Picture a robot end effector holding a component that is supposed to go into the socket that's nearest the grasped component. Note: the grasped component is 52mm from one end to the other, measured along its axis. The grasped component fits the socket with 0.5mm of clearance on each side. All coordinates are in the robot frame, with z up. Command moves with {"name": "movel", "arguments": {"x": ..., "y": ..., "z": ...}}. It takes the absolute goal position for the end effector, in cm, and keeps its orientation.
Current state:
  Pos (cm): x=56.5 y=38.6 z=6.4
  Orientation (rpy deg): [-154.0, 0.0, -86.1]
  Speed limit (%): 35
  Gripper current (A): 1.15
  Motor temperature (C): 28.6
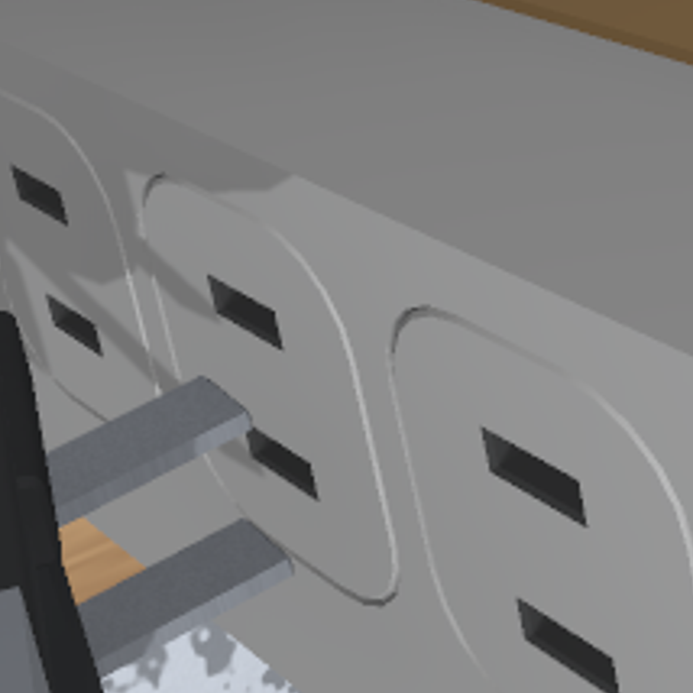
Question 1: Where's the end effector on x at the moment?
56.5 cm
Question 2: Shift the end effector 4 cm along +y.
{"name": "movel", "arguments": {"x": 56.5, "y": 42.6, "z": 6.4}}
